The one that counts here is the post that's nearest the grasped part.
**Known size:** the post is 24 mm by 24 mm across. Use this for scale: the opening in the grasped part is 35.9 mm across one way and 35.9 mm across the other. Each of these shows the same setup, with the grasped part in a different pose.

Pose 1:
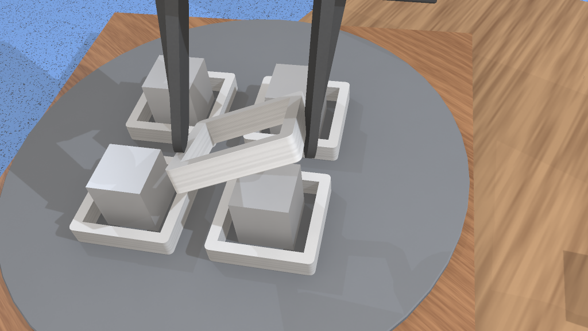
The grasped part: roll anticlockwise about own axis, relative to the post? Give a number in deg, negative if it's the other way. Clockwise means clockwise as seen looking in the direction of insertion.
11
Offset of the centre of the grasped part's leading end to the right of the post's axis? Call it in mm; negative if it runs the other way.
-4
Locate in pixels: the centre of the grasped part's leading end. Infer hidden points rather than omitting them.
(248, 150)
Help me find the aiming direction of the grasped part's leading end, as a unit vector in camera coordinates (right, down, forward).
[0.32, 0.86, 0.39]

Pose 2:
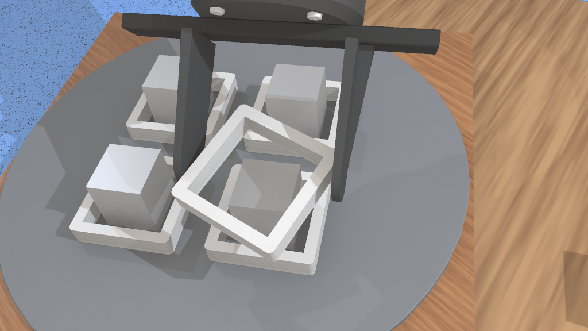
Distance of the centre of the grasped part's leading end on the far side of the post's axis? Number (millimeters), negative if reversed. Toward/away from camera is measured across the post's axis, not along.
-6
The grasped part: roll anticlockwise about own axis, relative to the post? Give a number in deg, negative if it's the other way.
-23
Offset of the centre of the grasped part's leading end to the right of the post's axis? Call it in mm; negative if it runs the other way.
-2
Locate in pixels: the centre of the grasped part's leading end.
(259, 184)
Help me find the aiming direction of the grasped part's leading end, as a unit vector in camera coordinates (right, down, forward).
[0.11, 0.48, 0.87]

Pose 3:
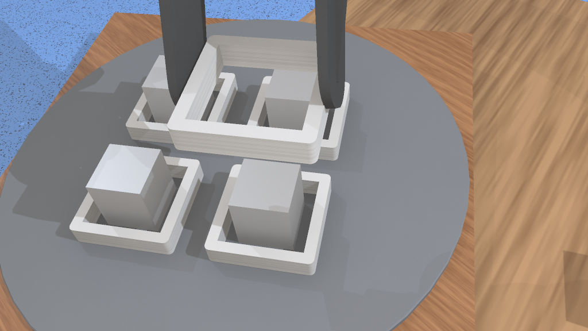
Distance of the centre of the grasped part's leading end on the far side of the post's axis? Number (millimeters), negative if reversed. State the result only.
-3
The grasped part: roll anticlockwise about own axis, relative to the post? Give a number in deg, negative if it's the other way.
0
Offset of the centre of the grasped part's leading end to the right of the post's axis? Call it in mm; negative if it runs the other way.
3
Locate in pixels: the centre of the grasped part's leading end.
(260, 105)
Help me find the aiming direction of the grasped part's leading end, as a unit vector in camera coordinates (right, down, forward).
[0.08, 0.63, 0.77]

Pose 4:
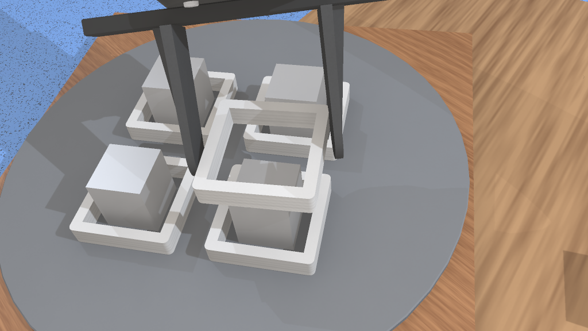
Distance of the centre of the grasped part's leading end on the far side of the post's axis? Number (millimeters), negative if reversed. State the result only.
6
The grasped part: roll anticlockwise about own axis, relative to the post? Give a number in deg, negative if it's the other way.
2
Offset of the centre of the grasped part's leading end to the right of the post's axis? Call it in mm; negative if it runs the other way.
2
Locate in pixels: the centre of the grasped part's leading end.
(266, 160)
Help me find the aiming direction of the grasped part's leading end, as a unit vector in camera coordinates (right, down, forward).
[0.09, 0.61, 0.79]

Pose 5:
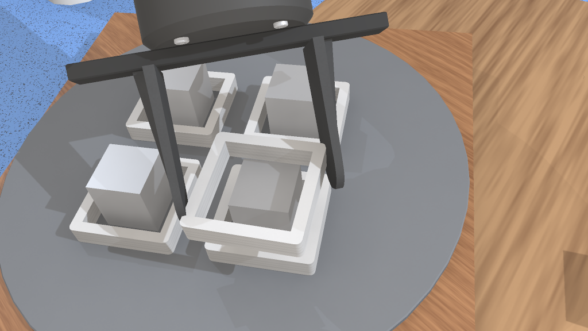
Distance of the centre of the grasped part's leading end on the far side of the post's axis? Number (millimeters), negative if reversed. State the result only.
-7
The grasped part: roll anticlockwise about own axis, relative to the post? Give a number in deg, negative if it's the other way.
-2
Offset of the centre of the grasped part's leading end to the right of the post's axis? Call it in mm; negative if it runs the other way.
-3
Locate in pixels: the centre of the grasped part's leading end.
(259, 197)
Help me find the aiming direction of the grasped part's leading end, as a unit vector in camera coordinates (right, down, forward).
[0.10, 0.61, 0.78]

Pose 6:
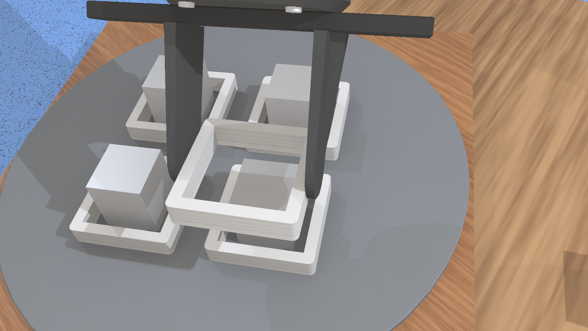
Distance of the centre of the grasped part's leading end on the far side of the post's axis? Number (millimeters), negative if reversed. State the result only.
-9
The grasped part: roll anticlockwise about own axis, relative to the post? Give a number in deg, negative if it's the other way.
0
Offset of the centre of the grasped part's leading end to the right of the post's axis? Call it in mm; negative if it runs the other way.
-6
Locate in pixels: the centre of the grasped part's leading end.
(249, 183)
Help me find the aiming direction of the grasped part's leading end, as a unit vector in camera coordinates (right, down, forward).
[0.05, 0.69, 0.72]

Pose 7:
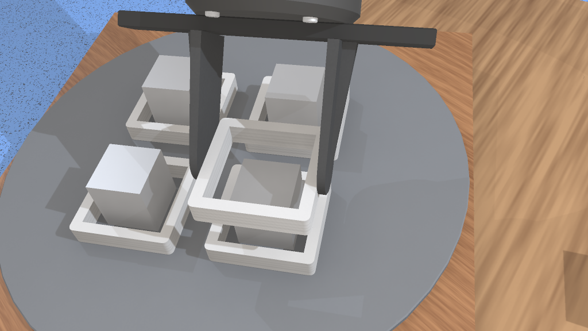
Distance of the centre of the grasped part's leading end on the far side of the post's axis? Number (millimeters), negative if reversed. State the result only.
0
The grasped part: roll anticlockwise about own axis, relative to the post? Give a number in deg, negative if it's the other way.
0
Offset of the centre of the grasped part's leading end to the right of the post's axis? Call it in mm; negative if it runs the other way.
0
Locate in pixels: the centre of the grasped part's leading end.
(264, 180)
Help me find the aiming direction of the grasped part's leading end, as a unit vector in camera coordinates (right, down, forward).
[0.07, 0.64, 0.77]

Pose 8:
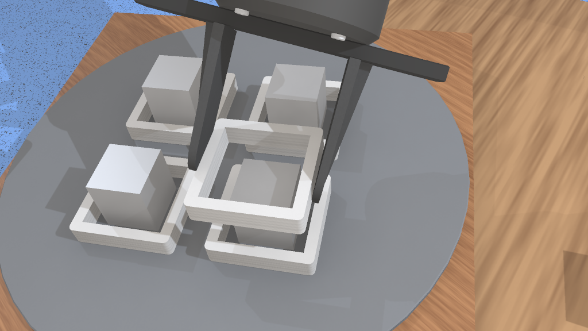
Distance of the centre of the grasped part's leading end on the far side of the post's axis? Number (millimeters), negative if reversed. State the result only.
2
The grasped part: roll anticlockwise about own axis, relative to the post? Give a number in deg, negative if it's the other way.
0
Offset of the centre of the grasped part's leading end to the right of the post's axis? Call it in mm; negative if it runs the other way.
-2
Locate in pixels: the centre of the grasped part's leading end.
(259, 180)
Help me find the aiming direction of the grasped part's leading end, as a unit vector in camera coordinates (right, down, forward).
[0.08, 0.64, 0.77]
